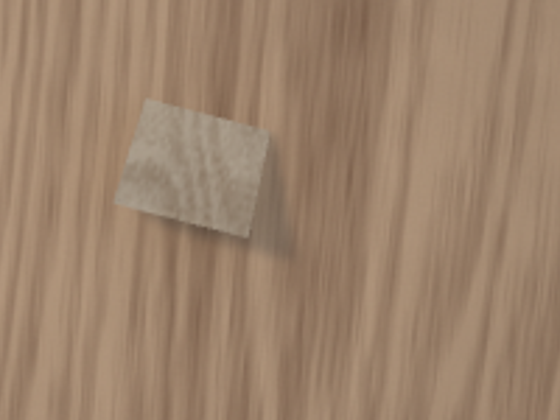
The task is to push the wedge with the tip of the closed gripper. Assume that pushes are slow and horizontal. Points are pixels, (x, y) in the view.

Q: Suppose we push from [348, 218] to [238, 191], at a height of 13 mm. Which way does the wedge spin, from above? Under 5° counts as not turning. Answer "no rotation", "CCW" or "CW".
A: no rotation
